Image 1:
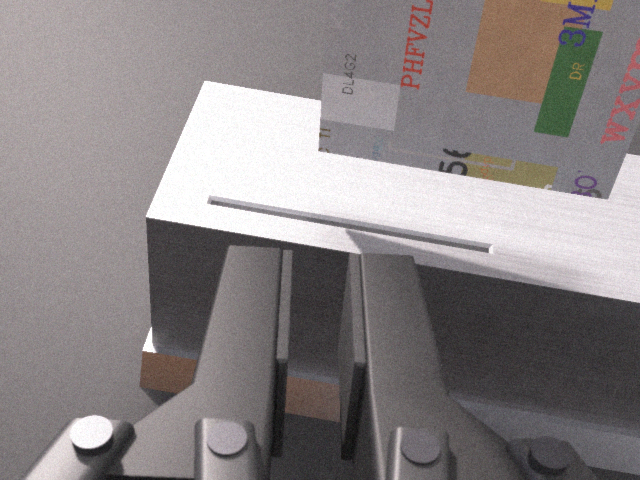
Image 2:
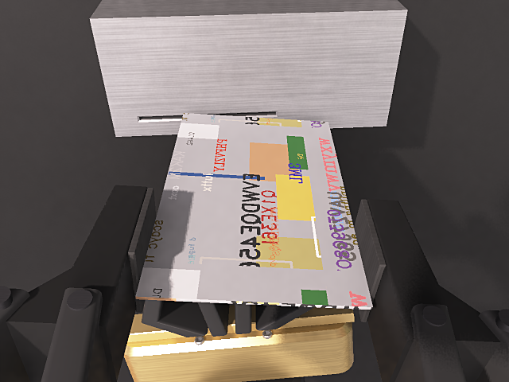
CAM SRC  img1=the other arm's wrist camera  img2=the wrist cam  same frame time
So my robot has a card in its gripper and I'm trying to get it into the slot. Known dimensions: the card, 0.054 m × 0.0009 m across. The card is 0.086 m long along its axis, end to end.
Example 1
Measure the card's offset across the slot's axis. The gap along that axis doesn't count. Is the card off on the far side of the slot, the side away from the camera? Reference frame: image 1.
Yes

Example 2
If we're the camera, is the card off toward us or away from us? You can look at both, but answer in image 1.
away from us

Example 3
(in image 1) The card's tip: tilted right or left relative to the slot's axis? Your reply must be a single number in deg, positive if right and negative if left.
4

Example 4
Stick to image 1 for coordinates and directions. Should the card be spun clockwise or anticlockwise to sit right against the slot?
anticlockwise

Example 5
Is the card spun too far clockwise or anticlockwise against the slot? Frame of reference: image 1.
clockwise

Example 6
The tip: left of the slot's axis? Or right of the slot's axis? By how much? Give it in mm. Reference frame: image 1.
right, 18 mm
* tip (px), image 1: (460,174)
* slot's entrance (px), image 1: (350,224)
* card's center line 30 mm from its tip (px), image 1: (492,28)
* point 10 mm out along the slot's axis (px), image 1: (357,184)
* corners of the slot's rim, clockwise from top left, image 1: (216,198), (484,245), (485,250), (214,203)
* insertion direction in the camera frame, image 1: [-0.12, 0.71, 0.69]
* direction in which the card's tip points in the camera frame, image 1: [-0.05, 0.72, 0.69]
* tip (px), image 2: (256,118)
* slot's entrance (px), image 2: (208,116)
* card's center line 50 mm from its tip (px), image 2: (255,203)
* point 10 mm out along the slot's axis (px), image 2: (207,129)
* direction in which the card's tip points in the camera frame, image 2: [0.00, -0.61, 0.80]
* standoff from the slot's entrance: 12 mm
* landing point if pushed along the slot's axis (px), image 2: (254,102)
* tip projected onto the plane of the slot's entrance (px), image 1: (445,222)
